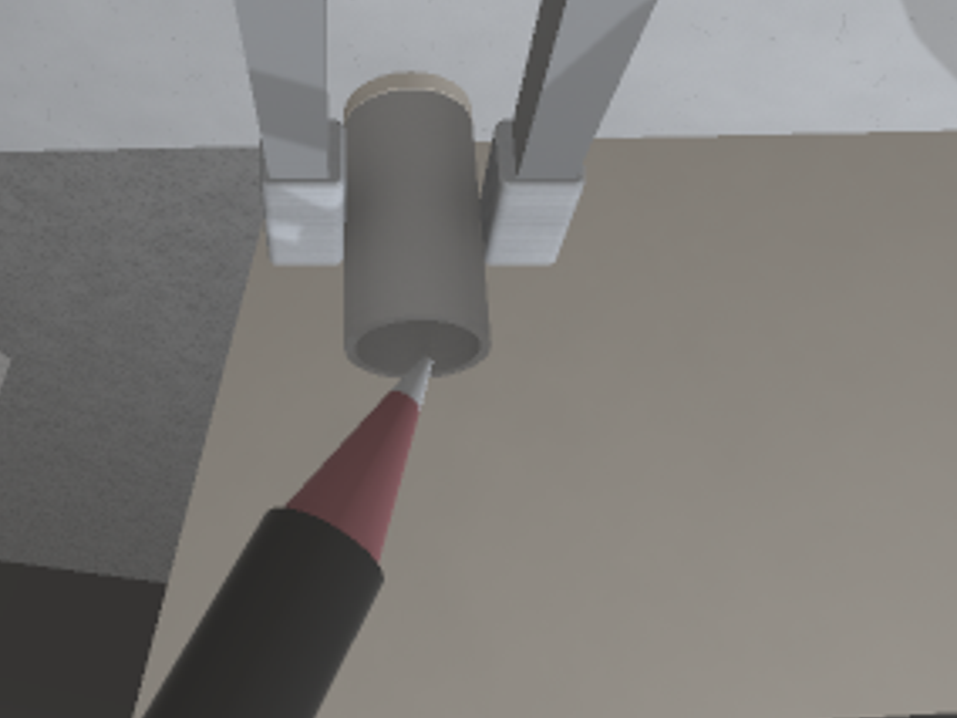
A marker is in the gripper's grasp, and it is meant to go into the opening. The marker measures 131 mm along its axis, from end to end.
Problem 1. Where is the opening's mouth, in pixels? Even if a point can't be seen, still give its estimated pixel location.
(417, 348)
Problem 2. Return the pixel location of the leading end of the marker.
(427, 360)
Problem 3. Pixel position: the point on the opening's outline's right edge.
(480, 346)
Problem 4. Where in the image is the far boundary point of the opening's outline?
(418, 374)
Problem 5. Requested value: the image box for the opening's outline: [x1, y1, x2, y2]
[355, 320, 480, 374]
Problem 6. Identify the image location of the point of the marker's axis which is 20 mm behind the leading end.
(360, 481)
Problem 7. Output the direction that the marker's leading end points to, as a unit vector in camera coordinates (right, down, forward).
[0.46, -0.67, 0.58]
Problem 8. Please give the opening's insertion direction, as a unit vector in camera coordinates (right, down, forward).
[0.00, -0.84, 0.54]
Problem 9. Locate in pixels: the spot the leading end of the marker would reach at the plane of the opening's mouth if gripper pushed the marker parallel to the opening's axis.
(426, 345)
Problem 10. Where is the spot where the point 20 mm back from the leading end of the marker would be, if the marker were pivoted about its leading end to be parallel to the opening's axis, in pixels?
(434, 507)
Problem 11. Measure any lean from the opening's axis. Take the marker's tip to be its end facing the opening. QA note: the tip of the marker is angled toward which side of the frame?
Right
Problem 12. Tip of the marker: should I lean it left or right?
Left.
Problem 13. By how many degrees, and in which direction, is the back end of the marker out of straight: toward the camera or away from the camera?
11°, toward the camera
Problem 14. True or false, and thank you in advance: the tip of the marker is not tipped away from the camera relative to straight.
False
